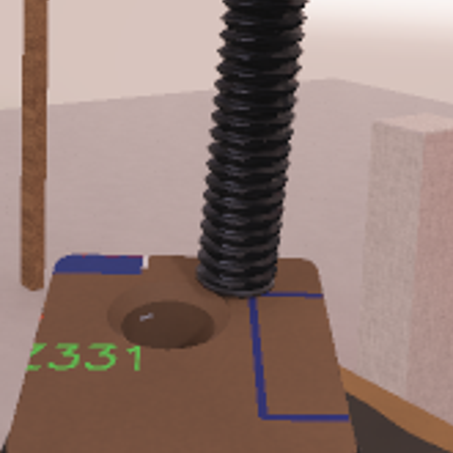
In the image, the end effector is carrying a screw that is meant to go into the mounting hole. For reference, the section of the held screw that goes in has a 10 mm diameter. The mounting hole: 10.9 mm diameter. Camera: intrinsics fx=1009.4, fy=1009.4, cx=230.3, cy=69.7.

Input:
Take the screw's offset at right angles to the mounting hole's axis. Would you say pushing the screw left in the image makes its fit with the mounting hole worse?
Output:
No
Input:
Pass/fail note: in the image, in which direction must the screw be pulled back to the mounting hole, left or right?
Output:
Left
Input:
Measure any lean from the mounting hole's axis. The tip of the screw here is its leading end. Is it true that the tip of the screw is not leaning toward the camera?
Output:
No
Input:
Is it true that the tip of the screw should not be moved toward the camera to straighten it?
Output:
Yes
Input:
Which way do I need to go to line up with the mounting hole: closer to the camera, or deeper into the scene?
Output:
Closer to the camera.
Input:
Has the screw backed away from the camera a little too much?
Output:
Yes
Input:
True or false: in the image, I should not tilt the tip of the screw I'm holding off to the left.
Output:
True
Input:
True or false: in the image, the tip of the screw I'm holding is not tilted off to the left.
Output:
False
